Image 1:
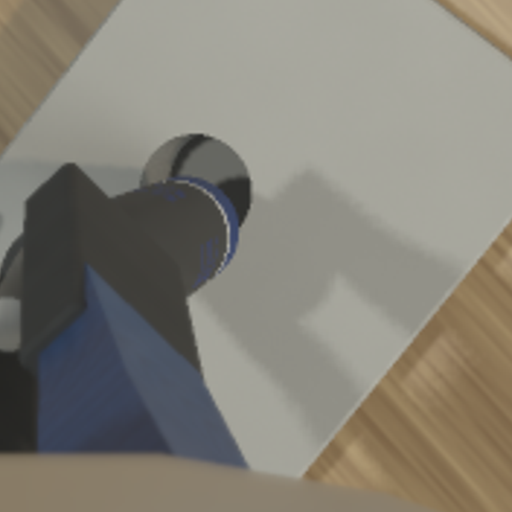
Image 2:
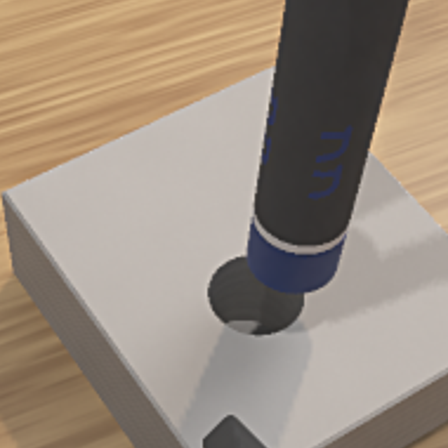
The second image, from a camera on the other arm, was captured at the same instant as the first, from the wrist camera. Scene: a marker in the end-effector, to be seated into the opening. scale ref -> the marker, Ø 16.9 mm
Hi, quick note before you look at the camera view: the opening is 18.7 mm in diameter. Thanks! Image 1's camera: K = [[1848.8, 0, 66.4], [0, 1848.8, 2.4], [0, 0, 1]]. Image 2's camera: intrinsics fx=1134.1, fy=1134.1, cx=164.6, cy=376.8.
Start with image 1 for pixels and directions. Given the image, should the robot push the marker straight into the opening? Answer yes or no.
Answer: No. Swing the marker's tail end 3 degrees left, pivoting on its leading end. Move the marker 1.0 mm left and 5.2 mm up in the image. Then push it straight in.
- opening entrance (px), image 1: (195, 191)
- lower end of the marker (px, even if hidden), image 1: (186, 229)
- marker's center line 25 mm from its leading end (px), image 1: (159, 243)
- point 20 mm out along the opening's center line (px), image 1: (169, 199)
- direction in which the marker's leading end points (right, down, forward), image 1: [0.21, 0.04, 0.98]
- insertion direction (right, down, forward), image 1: [0.26, 0.03, 0.96]
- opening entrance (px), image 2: (256, 294)
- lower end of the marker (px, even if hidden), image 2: (291, 260)
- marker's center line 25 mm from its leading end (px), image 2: (311, 165)
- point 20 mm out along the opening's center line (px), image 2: (267, 231)
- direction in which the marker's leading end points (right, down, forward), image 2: [-0.04, 0.54, 0.84]
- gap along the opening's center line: 12.3 mm
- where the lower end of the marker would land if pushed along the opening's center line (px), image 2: (283, 297)
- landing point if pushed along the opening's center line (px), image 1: (201, 223)
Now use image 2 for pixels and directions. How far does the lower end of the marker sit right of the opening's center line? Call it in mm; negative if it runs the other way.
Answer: 5.3
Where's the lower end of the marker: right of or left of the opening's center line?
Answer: right
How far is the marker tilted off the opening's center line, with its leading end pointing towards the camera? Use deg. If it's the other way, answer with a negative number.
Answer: 3
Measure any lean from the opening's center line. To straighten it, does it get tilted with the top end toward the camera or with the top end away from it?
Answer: Top toward
